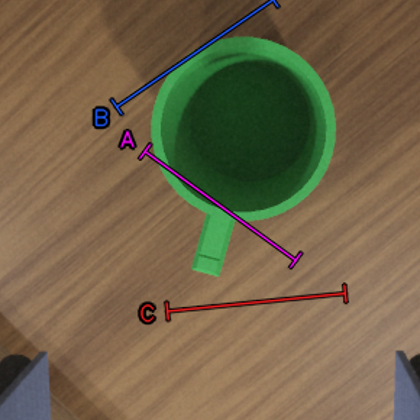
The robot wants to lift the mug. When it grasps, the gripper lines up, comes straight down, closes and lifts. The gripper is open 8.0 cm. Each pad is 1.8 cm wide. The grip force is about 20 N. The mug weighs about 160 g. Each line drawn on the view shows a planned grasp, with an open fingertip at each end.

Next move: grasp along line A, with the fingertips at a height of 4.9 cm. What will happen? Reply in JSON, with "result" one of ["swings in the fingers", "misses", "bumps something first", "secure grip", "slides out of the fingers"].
{"result": "secure grip"}
